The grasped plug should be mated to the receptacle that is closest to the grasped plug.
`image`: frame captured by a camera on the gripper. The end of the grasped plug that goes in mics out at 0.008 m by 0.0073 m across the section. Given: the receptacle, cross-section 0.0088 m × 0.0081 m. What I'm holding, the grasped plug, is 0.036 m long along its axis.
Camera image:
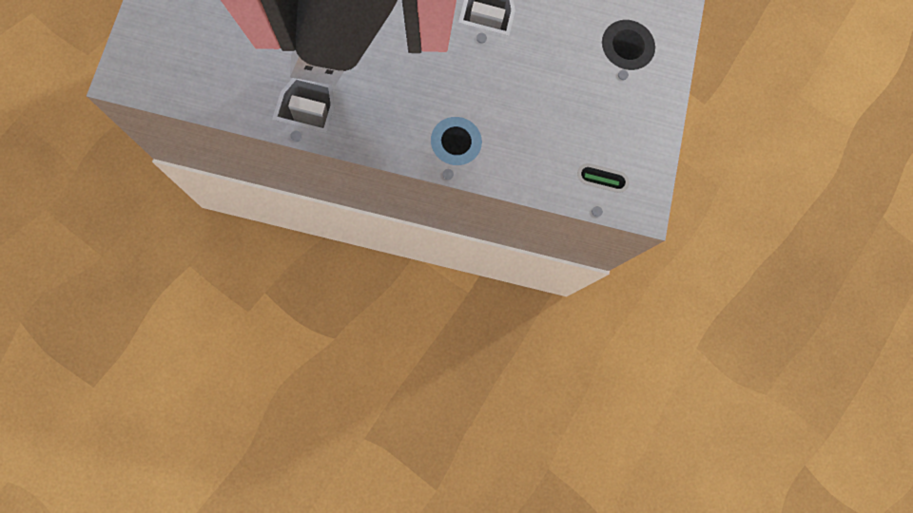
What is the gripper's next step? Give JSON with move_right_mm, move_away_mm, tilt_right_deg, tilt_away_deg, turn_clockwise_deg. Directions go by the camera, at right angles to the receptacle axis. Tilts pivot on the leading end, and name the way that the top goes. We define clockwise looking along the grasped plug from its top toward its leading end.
{"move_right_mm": -3.3, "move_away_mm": -4.3, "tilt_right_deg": -16, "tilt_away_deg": 9, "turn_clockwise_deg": 12}
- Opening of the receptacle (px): (306, 103)
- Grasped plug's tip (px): (313, 62)
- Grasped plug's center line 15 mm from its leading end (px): (332, 25)
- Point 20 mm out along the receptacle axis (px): (288, 47)
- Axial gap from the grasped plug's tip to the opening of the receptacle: 6.0 mm
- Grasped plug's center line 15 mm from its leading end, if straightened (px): (301, 15)
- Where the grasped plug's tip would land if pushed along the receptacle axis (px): (317, 78)
